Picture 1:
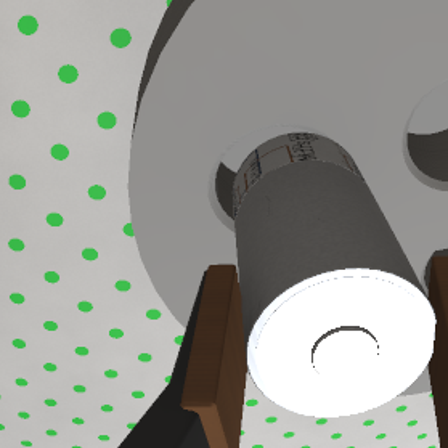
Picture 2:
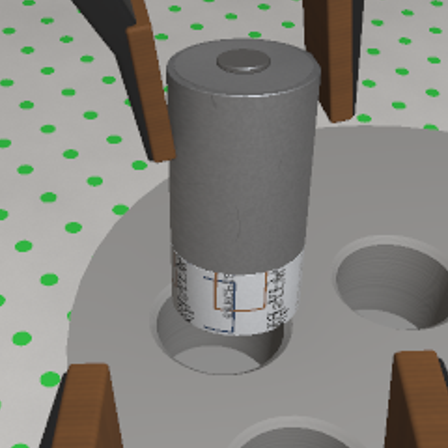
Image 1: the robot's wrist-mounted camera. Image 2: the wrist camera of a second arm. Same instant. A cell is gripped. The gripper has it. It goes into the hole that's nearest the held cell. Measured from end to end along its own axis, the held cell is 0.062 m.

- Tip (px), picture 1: [297, 193]
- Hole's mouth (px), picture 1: [279, 186]
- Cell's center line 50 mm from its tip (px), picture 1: [332, 311]
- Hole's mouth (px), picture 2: [220, 320]
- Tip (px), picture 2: [235, 297]
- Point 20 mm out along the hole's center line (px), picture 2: [226, 264]
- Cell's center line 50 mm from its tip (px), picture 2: [241, 113]
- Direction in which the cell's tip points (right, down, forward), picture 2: [0.01, 0.77, 0.64]
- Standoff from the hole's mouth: 6.3 mm
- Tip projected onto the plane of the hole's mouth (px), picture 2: [233, 314]
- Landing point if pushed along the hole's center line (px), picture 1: [293, 179]

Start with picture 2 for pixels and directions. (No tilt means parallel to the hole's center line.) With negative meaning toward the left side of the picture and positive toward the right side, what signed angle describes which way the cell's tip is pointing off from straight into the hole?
+4°

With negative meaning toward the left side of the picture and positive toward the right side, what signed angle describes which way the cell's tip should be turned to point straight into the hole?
-4°

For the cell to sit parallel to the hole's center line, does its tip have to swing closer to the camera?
No

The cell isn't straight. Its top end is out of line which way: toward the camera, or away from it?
away

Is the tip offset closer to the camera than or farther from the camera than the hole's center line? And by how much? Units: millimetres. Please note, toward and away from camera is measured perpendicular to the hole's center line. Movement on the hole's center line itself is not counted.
Farther, 2.6 mm

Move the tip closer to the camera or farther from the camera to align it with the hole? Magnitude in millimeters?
Closer, 2.6 mm
